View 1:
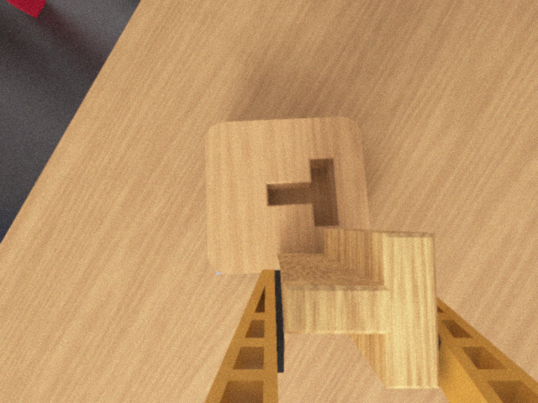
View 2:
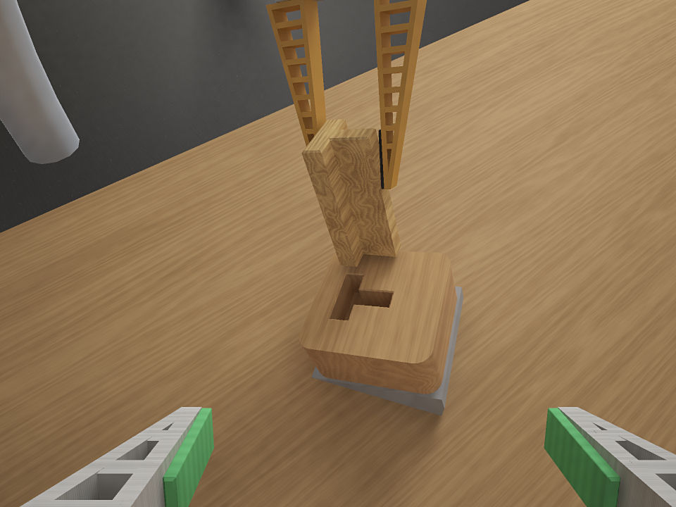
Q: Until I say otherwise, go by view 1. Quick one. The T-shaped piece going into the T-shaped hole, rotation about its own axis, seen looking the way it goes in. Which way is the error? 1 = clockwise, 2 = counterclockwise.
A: 1

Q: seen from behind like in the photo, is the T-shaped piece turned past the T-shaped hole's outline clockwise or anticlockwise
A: clockwise

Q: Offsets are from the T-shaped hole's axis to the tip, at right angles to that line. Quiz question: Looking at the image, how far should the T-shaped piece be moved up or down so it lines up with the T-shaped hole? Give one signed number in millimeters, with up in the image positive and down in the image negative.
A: +43.1 mm

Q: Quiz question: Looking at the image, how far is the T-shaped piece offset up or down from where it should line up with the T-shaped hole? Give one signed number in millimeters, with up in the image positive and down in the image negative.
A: -43.1 mm

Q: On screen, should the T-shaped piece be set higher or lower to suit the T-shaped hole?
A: higher

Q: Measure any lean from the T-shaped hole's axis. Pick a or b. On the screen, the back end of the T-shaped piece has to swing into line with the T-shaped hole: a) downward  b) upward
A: b

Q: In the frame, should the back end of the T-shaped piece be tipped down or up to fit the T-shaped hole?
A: up

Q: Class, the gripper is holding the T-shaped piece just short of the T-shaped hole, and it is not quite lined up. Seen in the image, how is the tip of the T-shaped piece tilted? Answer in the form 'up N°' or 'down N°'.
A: up 5.2°

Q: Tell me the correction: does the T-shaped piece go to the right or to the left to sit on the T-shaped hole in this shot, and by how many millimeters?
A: To the left, 5.0 millimeters

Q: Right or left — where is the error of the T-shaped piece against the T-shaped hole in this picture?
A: Right
